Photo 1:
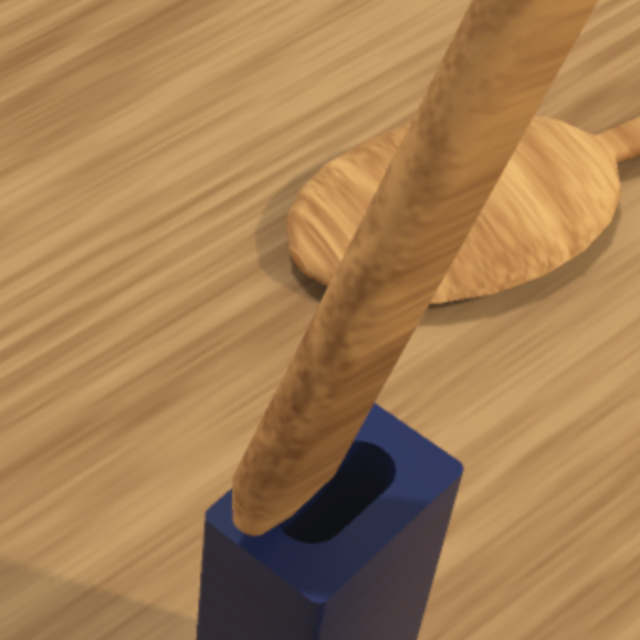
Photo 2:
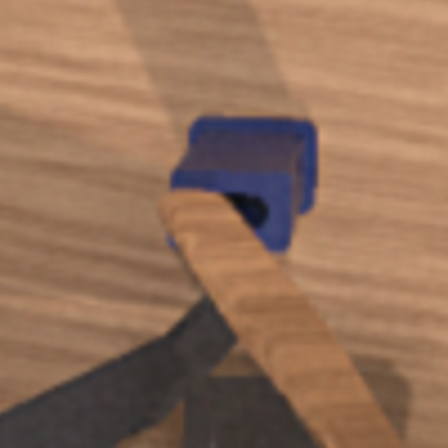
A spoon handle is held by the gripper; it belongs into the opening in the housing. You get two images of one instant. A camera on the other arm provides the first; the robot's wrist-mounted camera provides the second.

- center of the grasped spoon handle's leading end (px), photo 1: (263, 514)
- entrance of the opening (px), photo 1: (335, 491)
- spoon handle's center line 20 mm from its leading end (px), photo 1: (378, 297)
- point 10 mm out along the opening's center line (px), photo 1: (351, 404)
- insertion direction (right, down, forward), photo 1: [0.00, 0.60, 0.80]
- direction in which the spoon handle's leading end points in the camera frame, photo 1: [-0.31, 0.70, 0.64]
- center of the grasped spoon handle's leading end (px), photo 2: (185, 199)
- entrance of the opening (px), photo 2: (230, 211)
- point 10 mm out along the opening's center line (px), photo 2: (222, 226)
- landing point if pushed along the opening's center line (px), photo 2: (186, 197)
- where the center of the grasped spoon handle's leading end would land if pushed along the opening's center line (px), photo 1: (262, 527)
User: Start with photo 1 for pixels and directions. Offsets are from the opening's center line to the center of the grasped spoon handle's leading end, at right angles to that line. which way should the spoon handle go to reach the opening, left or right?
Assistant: right
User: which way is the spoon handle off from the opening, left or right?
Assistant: left
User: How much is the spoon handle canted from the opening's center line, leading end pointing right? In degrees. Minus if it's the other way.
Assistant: -15.7
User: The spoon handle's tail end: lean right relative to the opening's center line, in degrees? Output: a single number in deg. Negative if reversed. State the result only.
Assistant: 15.7
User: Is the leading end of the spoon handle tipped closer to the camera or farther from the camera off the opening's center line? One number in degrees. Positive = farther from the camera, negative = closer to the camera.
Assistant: -13.9
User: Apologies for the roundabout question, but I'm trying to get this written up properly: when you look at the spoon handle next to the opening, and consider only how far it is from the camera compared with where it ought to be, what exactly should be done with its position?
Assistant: Move it farther from the camera
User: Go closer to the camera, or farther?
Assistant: Farther.
